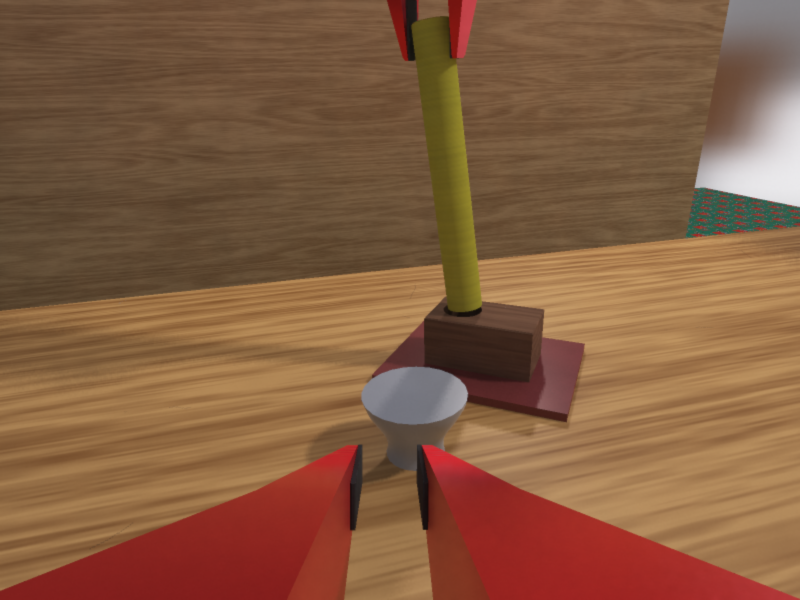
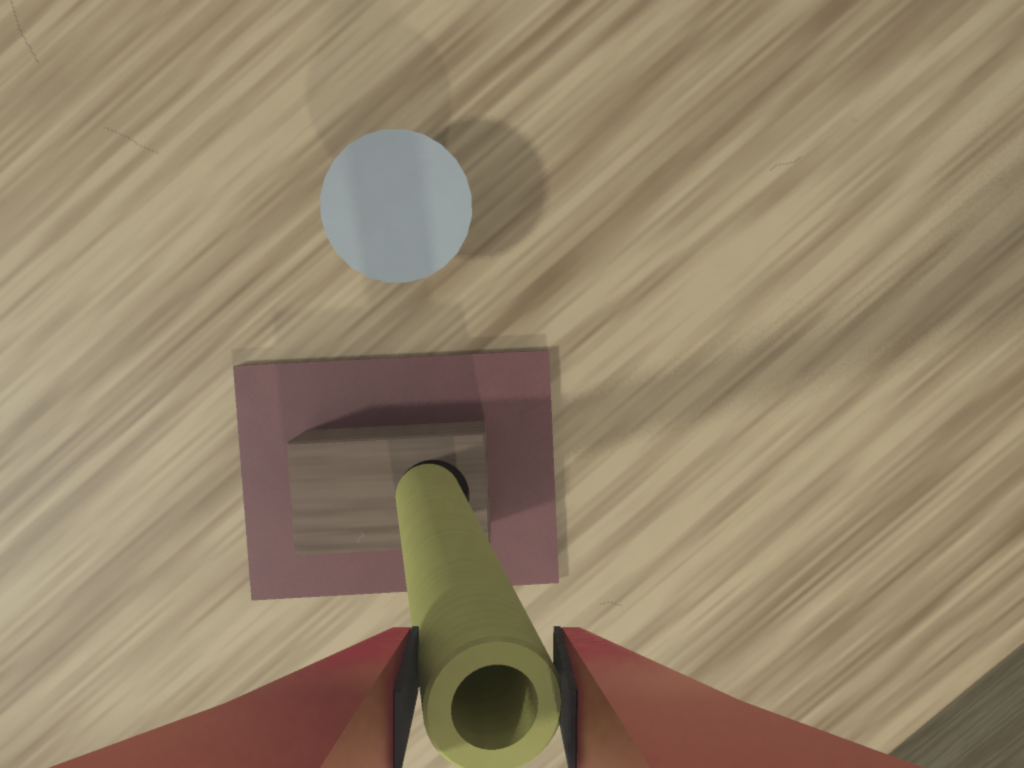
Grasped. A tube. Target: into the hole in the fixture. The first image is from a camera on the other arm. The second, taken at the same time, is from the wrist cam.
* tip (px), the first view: (464, 305)
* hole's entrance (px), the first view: (462, 309)
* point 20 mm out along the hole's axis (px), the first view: (463, 273)
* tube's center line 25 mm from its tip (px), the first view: (459, 259)
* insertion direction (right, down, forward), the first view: [0.03, 0.92, 0.38]
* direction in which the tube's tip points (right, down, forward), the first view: [0.15, 0.93, 0.33]
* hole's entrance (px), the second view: (433, 495)
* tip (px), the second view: (428, 495)
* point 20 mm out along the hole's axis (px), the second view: (428, 511)
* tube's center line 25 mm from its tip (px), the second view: (434, 515)
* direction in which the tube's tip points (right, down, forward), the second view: [-0.16, -0.08, 0.98]
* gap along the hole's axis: 3 mm
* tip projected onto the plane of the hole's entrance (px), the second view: (428, 493)
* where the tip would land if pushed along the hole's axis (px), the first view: (464, 310)
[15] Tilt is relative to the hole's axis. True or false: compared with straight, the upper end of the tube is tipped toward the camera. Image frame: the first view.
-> False
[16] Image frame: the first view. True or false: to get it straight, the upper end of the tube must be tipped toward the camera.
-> True
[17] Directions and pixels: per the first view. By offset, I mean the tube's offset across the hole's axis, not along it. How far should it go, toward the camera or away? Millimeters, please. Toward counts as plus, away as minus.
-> -1 mm
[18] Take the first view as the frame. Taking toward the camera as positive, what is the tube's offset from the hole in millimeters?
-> 1 mm
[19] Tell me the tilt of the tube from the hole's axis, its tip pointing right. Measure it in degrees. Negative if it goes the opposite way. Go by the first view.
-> 7
